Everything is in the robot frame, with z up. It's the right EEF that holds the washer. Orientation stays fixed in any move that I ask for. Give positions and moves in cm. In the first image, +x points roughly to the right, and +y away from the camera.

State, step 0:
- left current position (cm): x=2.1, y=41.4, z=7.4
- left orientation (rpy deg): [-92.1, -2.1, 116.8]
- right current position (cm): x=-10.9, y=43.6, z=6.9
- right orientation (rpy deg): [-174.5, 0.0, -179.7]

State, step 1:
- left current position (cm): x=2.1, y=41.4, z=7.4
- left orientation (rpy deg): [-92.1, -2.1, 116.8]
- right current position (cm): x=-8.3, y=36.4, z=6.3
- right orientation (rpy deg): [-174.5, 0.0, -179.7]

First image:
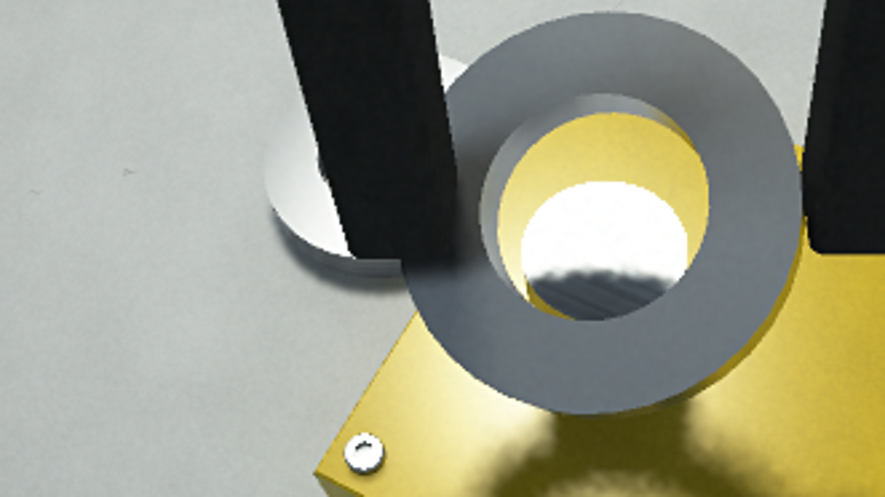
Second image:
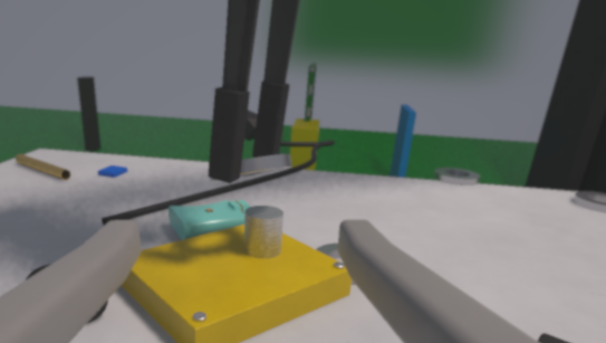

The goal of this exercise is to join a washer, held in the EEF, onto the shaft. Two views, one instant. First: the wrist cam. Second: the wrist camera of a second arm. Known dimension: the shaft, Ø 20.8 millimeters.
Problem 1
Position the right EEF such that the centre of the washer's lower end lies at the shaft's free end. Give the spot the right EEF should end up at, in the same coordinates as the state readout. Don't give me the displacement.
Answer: x=-8.4, y=37.2, z=4.3

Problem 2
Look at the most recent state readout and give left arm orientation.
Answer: [-92.1, -2.1, 116.8]
